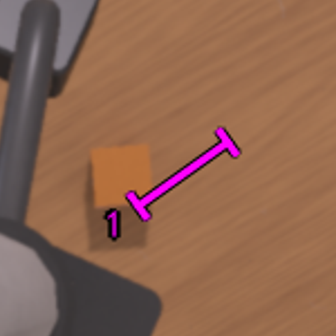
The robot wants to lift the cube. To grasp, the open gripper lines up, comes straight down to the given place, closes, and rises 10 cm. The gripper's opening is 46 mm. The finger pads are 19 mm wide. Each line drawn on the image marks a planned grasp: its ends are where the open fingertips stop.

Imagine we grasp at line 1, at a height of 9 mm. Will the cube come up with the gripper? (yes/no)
no
